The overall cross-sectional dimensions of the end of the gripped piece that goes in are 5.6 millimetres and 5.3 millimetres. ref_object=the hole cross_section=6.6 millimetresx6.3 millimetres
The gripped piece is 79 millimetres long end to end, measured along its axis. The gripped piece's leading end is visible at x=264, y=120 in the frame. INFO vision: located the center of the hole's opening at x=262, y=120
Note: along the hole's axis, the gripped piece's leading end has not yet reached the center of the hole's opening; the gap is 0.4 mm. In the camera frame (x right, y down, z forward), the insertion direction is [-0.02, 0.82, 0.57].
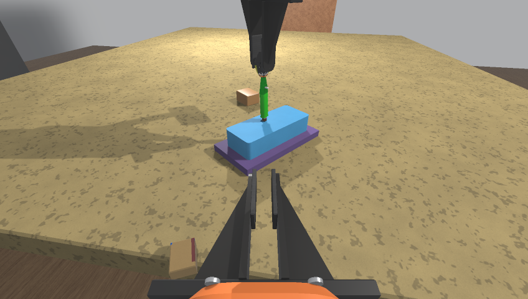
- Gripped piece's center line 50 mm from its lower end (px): x=263, y=79
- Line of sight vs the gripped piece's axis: 58°
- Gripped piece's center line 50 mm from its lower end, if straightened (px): x=265, y=78
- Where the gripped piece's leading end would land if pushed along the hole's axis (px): x=264, y=120
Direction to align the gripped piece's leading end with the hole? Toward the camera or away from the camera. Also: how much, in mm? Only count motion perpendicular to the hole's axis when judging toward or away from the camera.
Can't tell exactly from this view: probably between 4.0 mm toward and 7.0 mm away. A closer look or another angle would help.
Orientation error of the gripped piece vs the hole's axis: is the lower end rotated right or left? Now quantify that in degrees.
Right, 2°
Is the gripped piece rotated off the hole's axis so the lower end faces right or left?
Right
